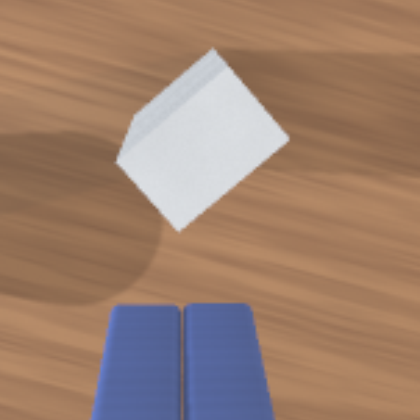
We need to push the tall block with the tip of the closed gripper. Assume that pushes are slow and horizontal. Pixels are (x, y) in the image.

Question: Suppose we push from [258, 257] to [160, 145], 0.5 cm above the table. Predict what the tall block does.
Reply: It slides, and turns clockwise by about 40° (seen from above).
